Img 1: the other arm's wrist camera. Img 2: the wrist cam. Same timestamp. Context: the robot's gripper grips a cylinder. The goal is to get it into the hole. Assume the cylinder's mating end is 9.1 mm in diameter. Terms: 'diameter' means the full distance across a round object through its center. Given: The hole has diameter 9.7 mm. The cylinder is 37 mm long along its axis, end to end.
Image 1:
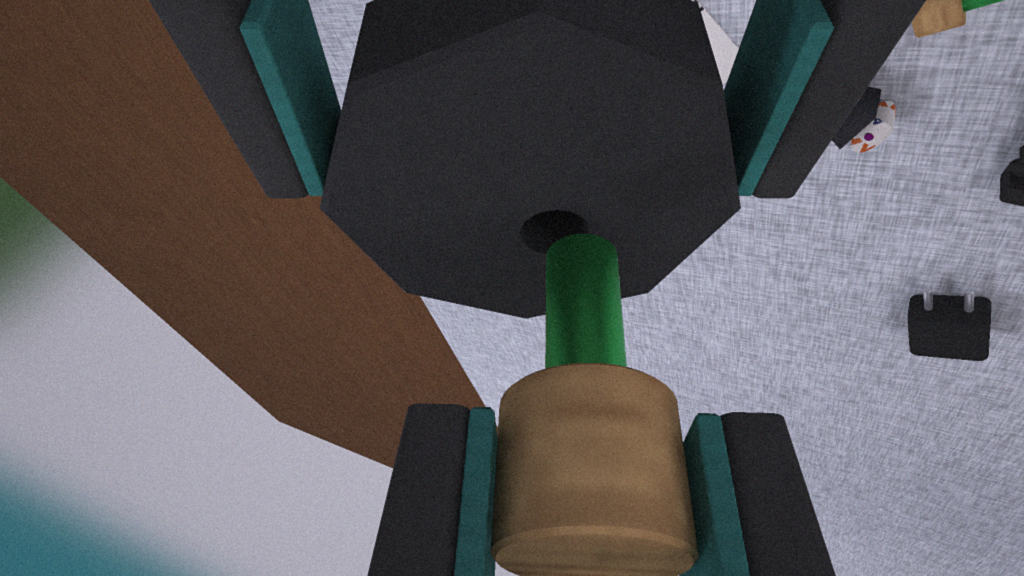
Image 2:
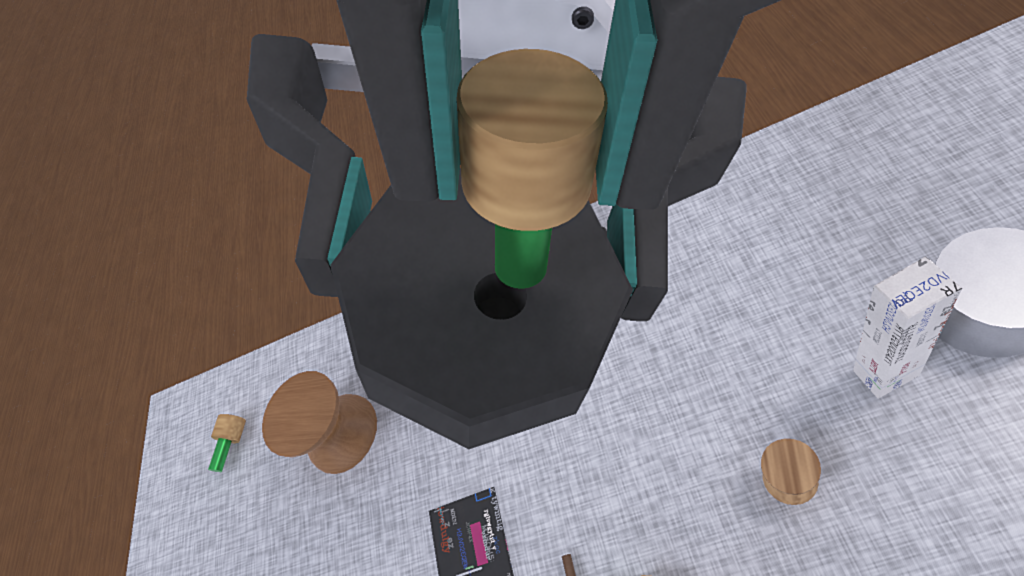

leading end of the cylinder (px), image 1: (581, 258)
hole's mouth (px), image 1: (554, 233)
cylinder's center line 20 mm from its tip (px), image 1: (586, 396)
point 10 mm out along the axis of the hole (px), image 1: (557, 293)
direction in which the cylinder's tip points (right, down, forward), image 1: [0.04, -0.79, 0.62]
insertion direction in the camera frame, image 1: [0.00, -0.83, 0.56]
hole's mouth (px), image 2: (500, 295)
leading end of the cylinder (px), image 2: (520, 266)
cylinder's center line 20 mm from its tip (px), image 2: (526, 187)
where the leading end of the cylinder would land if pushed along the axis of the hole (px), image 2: (518, 284)
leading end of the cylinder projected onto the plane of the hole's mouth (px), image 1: (578, 220)
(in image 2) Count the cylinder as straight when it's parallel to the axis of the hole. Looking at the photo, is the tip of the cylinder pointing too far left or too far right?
It's pointing too far right.
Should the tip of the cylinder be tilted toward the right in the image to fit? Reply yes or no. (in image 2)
no
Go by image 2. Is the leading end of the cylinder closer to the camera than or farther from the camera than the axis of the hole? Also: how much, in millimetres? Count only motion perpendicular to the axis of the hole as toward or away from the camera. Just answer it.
2.9 mm farther
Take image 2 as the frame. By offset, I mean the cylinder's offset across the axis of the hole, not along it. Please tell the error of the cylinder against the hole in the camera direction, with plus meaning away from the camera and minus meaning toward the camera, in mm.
+2.9 mm
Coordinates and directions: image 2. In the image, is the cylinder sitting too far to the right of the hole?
Yes
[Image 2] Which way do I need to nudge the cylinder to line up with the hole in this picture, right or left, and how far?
Left, 2.9 mm
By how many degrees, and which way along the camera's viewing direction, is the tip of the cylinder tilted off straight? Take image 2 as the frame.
4° toward the camera
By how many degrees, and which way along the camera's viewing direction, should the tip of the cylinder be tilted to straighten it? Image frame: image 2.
4° away from the camera
